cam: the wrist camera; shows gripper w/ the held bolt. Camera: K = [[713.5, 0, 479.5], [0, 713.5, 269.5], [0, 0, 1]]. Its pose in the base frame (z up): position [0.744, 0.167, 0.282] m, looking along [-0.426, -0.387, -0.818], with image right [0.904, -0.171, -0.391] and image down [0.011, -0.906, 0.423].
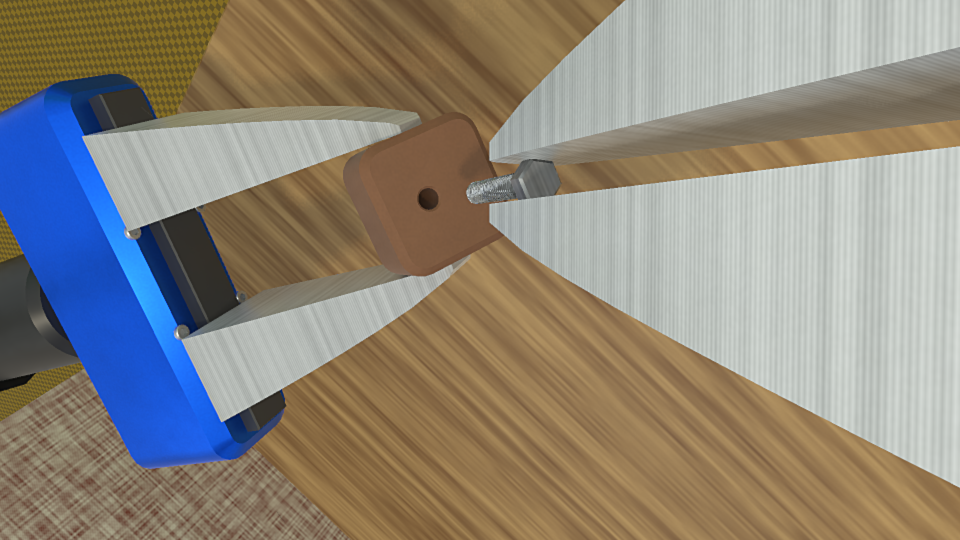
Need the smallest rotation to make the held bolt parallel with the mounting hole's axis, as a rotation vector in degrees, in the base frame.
[0, 0, 0]
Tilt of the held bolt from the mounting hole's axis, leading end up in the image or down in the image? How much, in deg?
0°
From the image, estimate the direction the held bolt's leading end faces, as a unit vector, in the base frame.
[-0.75, -0.26, -0.60]
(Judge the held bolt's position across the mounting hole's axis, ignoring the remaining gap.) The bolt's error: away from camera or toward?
Away from the camera.
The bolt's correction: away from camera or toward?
Toward the camera.
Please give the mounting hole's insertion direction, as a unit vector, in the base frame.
[-0.75, -0.26, -0.60]
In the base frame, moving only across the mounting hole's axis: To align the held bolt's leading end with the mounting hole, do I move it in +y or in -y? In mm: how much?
1 mm +y
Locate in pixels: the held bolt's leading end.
(476, 192)
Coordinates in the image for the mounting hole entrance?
(429, 198)
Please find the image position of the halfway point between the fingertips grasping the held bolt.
(517, 185)
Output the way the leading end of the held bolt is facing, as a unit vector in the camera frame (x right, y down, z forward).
[-0.40, -0.03, 0.92]
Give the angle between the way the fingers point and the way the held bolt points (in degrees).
11
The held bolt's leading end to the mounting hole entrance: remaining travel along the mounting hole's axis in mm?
22 mm
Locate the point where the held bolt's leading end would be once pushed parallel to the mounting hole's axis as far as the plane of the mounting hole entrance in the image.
(440, 199)
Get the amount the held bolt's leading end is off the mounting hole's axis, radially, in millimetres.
3
